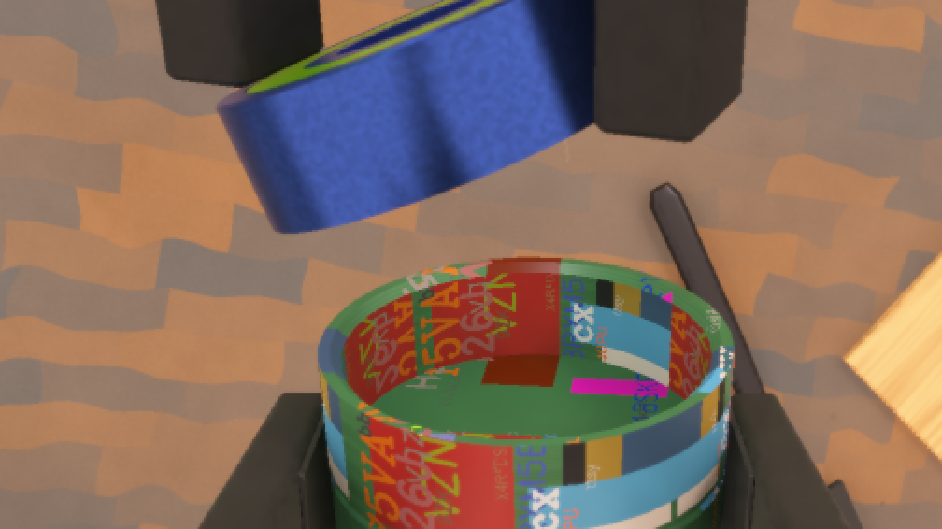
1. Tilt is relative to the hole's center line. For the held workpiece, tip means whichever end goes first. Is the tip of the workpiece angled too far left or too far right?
Too far right
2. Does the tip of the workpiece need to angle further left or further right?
Further left
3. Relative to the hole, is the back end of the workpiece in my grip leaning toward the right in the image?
No
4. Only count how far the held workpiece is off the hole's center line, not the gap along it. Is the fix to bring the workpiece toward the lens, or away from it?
Away from the lens, 3.9 mm.
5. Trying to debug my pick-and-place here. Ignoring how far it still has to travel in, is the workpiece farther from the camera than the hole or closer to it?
Closer
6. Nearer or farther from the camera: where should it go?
farther
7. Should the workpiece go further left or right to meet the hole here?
right
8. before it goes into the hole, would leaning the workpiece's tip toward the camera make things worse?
yes
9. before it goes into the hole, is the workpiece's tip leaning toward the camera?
yes
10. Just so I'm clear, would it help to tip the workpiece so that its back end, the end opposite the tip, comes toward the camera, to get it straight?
Yes
